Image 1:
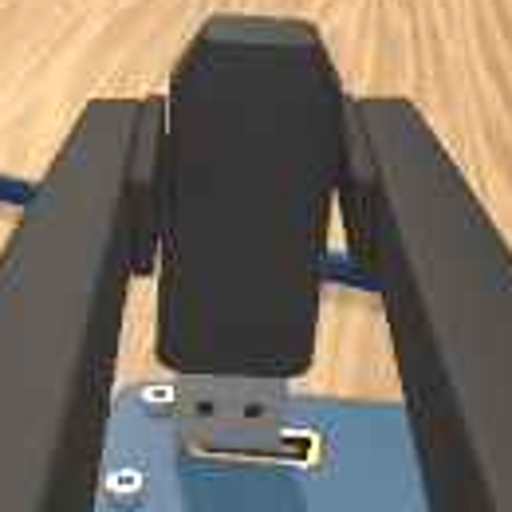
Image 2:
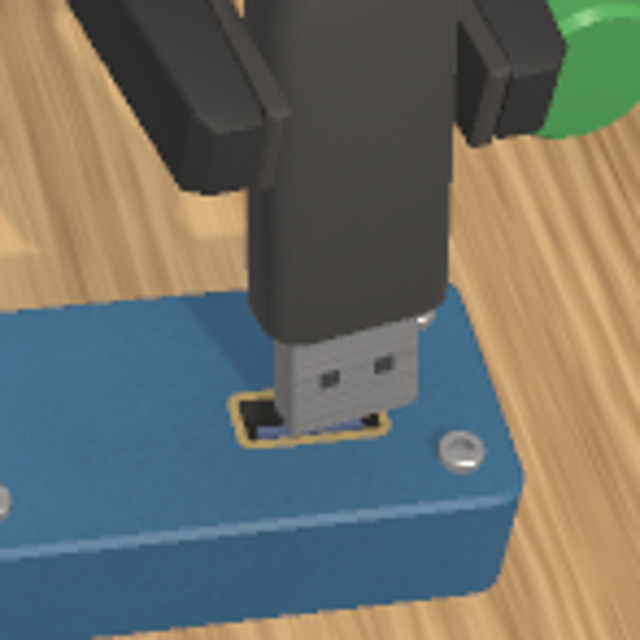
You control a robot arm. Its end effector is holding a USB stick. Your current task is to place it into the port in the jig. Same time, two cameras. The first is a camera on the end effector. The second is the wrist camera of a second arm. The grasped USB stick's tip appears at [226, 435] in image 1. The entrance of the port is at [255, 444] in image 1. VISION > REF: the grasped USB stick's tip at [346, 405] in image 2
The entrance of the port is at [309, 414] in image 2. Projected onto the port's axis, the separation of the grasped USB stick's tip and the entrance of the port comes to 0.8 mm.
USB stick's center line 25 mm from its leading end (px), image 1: [242, 250]
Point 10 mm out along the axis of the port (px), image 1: [256, 364]
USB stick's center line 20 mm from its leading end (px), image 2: [348, 228]
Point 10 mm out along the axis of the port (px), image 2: [323, 340]
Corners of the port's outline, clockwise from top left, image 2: [236, 401], [368, 388], [381, 428], [248, 442]
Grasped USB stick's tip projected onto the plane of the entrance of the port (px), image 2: [344, 411]
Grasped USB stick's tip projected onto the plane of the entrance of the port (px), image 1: [226, 441]
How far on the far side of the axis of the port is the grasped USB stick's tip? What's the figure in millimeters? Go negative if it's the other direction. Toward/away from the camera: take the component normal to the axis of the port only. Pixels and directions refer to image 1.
0.5
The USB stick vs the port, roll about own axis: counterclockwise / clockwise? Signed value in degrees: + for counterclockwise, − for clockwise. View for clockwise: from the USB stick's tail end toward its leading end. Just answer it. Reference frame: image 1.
9
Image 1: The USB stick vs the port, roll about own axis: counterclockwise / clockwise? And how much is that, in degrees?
9° counterclockwise
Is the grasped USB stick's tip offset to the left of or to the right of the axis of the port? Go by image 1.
Left
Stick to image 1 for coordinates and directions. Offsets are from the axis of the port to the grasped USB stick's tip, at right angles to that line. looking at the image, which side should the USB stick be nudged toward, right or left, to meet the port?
right
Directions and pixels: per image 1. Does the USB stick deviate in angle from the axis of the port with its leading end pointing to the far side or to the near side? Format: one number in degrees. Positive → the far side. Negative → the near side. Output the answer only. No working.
10
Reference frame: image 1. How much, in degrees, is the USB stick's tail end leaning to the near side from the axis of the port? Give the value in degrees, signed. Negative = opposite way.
10
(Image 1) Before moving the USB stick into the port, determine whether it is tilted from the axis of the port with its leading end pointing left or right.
Left
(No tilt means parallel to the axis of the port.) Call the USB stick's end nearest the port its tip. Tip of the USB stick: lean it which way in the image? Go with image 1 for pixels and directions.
Right
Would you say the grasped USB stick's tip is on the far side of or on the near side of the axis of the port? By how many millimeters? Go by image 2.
1.2 mm to the far side
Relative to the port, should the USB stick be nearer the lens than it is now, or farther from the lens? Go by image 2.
Nearer
